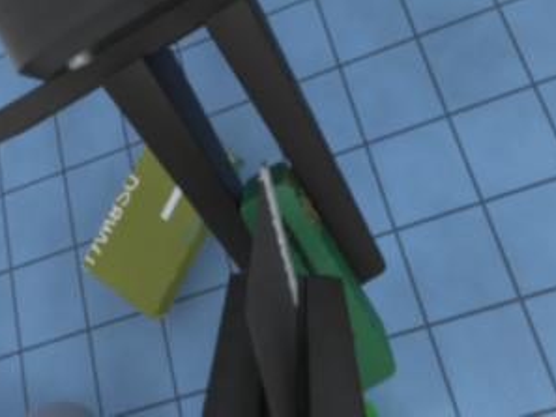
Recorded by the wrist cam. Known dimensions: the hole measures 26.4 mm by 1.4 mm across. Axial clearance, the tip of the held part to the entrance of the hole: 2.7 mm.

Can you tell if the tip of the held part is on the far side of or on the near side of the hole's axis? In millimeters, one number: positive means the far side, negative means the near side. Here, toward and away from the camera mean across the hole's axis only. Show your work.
Leading end at (280, 226), hole at (316, 279)
Gap along the axis ≈ 2.7 mm
Pushed straight in, it lands at (280, 221)
Its miss has a component of 60.5 px to the near side
Scale that way ≈ 5.25 px/mm
Offset = 60.5 / 5.25 = 11.5 mm
=> -11.5

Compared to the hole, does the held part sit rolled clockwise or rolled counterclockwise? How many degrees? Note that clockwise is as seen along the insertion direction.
Clockwise, 17°

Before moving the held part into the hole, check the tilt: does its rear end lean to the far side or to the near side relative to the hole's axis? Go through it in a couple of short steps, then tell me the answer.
If it were straight, the held part would be seen about 20° from end-on
It's seen about 23° from end-on
Its rear end leans 23 - 20 = 3° to the far side, so its leading end points to the near side
=> Far side

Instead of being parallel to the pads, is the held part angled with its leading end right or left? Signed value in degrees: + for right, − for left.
0

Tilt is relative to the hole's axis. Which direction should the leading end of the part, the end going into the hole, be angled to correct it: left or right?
left

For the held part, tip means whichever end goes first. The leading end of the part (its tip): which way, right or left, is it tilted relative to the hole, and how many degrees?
Right, 2°

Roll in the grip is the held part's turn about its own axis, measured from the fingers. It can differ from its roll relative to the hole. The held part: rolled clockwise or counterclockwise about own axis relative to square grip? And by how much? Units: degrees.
Counterclockwise, 14°

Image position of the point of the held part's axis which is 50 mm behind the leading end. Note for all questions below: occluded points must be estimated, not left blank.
(273, 394)

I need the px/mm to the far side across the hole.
5.2

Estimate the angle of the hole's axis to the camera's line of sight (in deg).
23°

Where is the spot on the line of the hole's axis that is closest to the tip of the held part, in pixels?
(317, 285)
